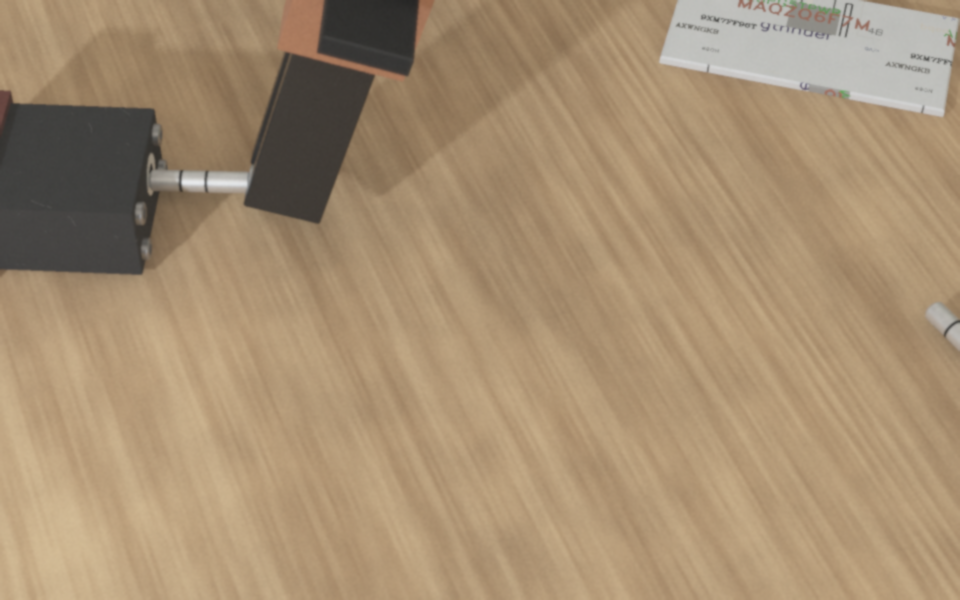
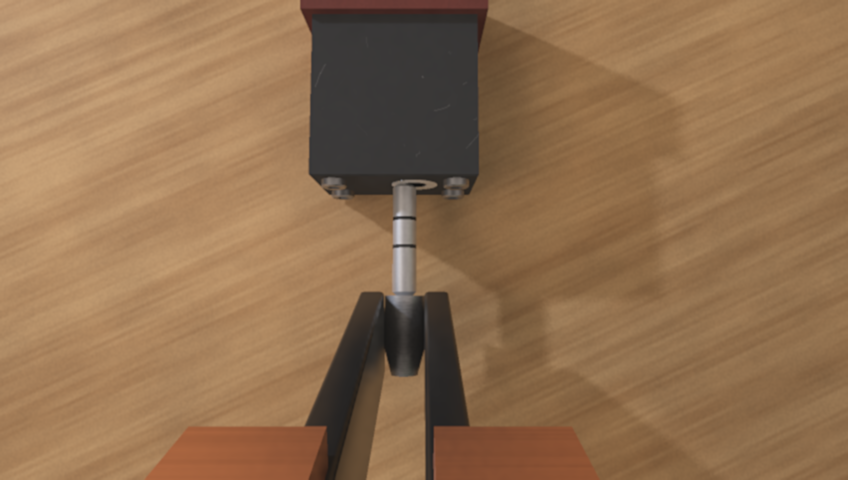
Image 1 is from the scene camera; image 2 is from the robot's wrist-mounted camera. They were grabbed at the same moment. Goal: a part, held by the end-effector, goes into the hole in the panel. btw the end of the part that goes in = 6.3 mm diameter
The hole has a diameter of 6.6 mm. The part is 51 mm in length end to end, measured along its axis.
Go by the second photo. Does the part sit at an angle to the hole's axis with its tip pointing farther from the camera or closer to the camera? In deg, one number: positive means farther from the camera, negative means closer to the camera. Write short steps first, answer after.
If it were straight, the part would be seen about 78° from end-on
It's seen about 77° from end-on
Its back end leans 78 - 77 = 1° closer to the camera, so its tip points farther from the camera
Answer: 1
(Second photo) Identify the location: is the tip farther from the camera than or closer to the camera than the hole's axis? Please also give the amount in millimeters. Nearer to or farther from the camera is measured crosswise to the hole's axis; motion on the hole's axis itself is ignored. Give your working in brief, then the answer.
The second photo: tip at [404, 185], hole at [414, 184]
The first photo: tip at [150, 180], hole at [150, 174]
Let g be the gap along the axis, d the offset away from the second photo's camera, and s the offset to the right in the second photo
s ≈ -2.7 mm
In the second photo it looks 0.1 mm out along the axis: 0.98 g + 0.21 d = 0.1
In the first photo it looks 1.7 mm across the axis (down is positive): 0.72 d - 0.7 s = 1.7
Solving: g = 0.2 mm, d = -0.3 mm
Answer: closer, 0.3 mm
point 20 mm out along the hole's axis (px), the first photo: [218, 176]
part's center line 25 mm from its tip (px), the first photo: [234, 182]
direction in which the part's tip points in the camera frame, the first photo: [-1.00, -0.03, 0.03]
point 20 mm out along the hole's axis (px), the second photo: [414, 257]
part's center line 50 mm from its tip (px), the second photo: [404, 372]
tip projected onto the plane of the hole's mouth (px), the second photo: [404, 184]
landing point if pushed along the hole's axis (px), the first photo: [149, 180]
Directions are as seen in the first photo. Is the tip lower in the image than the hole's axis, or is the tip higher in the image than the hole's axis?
lower
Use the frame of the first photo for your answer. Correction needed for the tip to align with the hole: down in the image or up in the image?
up
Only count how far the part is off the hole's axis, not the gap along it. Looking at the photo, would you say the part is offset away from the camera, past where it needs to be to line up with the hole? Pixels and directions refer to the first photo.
No
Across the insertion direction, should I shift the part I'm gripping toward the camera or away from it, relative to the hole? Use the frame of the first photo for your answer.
I should shift it away from the camera.
